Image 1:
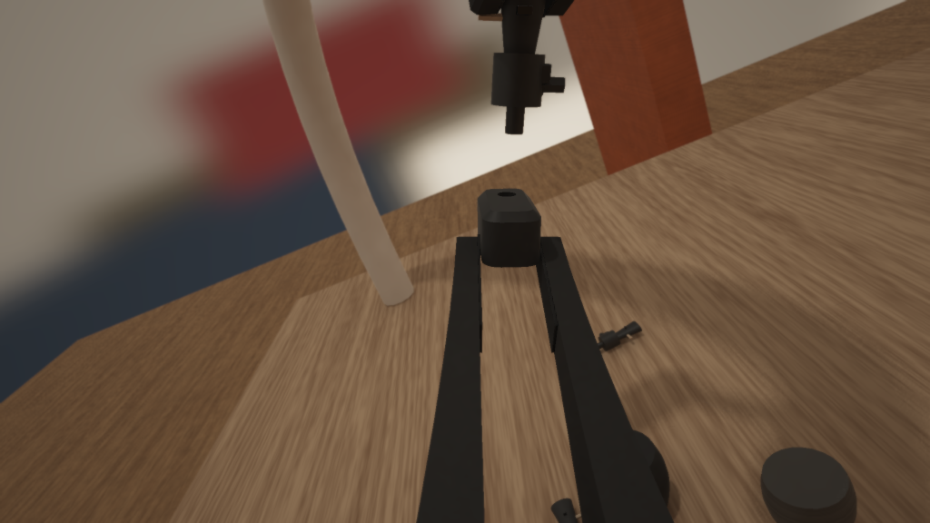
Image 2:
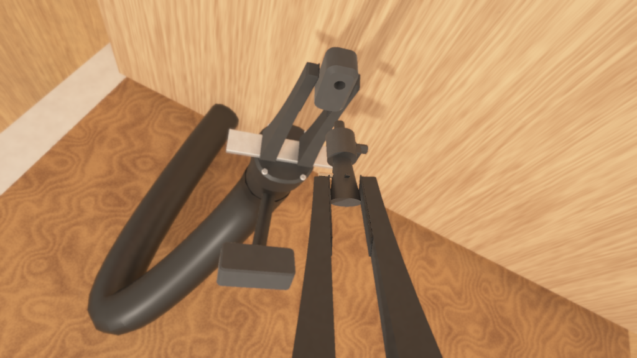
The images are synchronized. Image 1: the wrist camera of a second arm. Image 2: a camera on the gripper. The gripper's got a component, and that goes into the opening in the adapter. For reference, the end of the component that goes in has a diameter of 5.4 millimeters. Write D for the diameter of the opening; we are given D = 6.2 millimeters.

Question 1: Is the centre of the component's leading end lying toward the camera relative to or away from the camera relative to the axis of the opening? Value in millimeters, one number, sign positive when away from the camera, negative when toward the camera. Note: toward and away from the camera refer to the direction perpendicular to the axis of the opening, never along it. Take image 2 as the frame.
6.4
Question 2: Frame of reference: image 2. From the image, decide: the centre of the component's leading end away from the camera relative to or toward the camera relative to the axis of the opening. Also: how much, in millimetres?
6.4 mm away
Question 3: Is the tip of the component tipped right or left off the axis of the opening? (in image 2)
Left
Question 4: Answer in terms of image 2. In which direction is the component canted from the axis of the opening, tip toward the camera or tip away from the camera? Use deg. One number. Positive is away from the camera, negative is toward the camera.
-1.3
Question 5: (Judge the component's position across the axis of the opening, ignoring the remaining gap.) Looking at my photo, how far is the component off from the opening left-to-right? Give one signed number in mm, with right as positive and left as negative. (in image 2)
-0.9 mm
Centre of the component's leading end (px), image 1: [513, 133]
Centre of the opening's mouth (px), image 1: [506, 194]
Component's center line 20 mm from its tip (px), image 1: [518, 61]
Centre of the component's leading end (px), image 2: [339, 123]
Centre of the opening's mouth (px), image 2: [339, 85]
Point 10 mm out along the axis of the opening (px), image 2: [340, 99]
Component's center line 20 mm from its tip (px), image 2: [341, 156]
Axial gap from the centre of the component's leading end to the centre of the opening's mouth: 19.7 mm
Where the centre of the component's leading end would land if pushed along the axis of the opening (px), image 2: [338, 94]
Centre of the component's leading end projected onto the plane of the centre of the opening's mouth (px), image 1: [512, 199]
